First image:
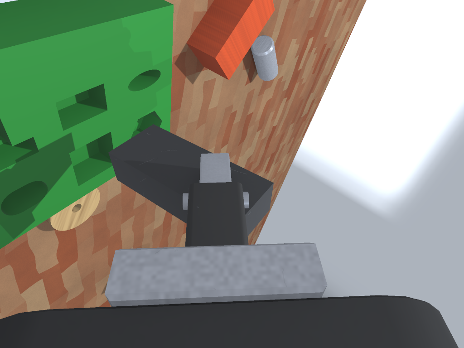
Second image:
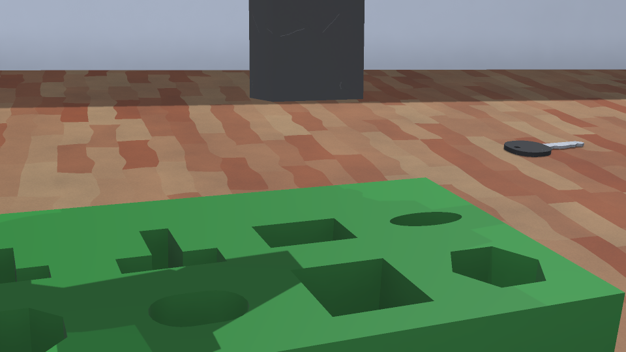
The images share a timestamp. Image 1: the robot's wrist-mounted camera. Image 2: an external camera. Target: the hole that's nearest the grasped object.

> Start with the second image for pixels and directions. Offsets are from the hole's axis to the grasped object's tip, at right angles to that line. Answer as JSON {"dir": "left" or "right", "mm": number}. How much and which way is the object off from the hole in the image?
{"dir": "left", "mm": 1.1}

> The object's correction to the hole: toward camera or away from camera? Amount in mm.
Away from camera, 2.9 mm.

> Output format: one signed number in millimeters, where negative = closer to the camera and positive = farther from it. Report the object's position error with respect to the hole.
-2.9

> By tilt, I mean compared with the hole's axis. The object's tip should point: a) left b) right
a

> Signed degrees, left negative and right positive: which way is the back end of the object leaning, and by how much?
-3°

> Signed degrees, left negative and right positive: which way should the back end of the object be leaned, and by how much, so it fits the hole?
+3°

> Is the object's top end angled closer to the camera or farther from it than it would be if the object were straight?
It's angled farther from the camera.
